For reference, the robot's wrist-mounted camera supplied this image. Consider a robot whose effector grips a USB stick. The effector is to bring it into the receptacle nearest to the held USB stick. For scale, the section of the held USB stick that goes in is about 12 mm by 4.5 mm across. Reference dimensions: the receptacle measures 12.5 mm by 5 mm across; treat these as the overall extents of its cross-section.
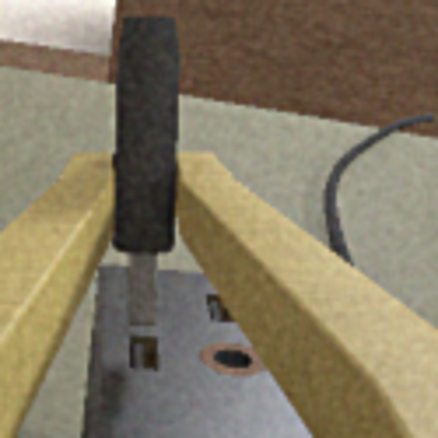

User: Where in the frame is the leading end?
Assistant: (140, 316)
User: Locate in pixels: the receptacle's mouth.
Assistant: (144, 352)
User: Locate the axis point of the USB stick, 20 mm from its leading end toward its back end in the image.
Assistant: (144, 197)
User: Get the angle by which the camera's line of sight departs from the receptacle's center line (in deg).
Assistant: 62°
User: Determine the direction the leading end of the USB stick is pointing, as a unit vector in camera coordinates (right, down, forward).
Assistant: [-0.02, 1.00, 0.07]
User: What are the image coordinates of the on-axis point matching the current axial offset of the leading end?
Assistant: (149, 310)
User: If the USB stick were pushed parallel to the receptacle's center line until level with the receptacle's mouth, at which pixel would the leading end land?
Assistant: (135, 358)
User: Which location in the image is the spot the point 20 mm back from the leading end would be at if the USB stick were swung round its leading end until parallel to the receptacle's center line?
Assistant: (154, 203)
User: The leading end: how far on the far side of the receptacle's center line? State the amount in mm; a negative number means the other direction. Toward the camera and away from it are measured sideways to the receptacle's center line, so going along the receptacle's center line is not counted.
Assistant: -2.7
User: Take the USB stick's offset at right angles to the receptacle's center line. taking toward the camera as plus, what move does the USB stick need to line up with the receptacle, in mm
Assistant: -2.7 mm
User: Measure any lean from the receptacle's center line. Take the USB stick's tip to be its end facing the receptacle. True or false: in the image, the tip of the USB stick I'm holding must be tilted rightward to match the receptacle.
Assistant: False
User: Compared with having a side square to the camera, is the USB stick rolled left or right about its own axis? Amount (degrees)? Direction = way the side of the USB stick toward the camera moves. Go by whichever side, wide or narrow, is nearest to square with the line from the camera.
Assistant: right, 2°
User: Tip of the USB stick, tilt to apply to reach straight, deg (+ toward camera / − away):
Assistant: -10°
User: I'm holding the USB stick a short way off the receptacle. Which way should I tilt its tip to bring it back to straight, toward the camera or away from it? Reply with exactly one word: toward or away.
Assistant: away
